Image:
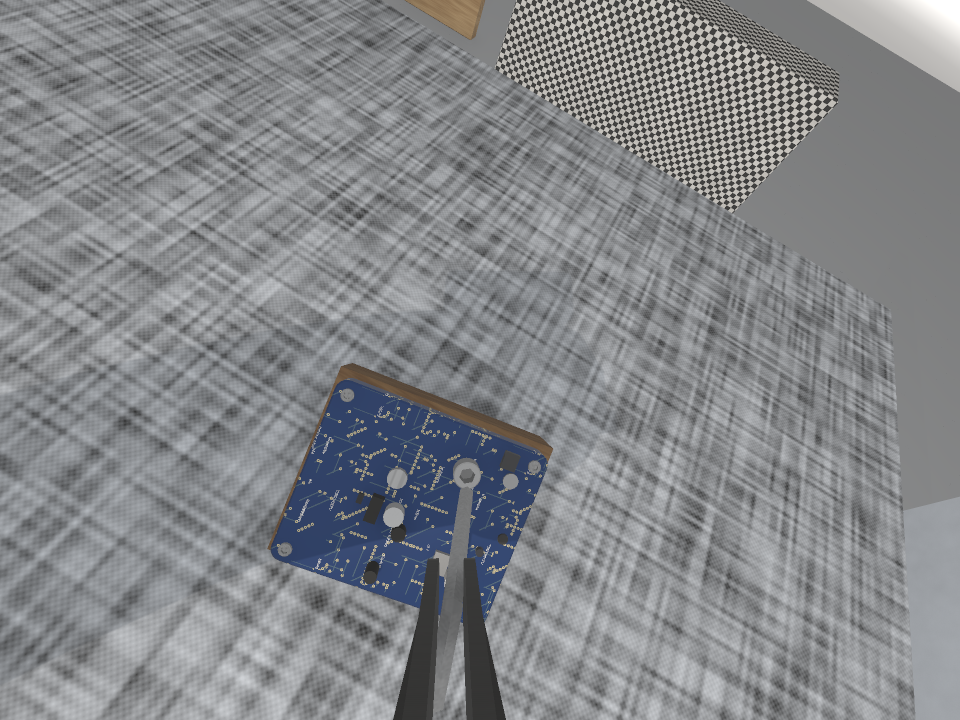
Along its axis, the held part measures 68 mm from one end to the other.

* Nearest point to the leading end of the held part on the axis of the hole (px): (469, 483)

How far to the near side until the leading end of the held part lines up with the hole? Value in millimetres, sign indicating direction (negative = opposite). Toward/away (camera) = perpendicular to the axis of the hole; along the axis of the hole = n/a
3.1

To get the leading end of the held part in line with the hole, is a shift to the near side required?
Yes
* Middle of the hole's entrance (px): (467, 476)
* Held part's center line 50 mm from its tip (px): (455, 575)
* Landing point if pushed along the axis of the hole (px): (464, 484)

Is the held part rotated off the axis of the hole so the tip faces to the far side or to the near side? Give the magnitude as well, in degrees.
Near side, 6 degrees
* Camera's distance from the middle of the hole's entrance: 19.3 cm
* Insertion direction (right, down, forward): [-0.10, -0.04, 0.99]
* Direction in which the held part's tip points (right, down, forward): [0.01, -0.16, 0.99]
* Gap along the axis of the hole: 9.9 mm
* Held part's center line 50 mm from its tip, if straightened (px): (477, 552)
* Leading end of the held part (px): (466, 493)
